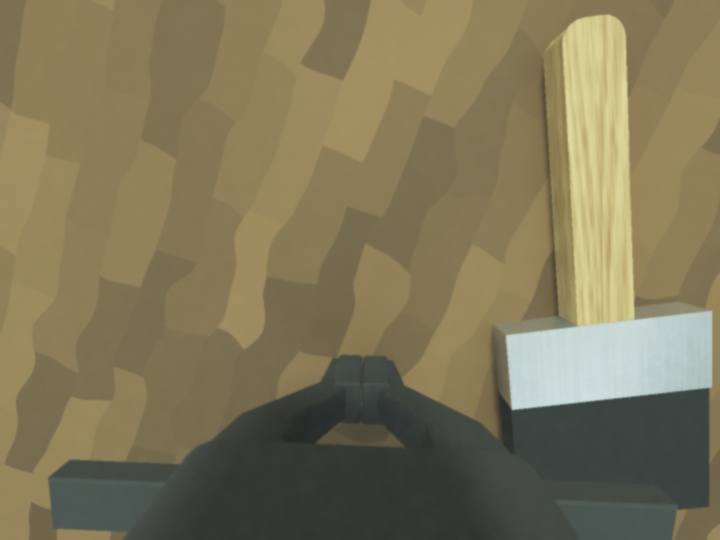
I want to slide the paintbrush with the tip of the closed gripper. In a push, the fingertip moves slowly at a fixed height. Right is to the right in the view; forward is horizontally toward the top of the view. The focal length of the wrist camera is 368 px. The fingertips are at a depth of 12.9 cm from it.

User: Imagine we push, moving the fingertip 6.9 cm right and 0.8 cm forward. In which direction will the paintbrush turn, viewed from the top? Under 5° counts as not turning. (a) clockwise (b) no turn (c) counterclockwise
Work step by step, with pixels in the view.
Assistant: The push goes from [362, 372] to [564, 350].
In the view, it goes mostly right.
The center of mass is at [596, 343].
The push's line passes through the center of mass.
Pushing right, through the center of mass, slides it with almost no turn.
Answer: b

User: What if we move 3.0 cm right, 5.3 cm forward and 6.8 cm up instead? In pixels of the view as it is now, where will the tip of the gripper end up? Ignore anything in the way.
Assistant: [564, 220]
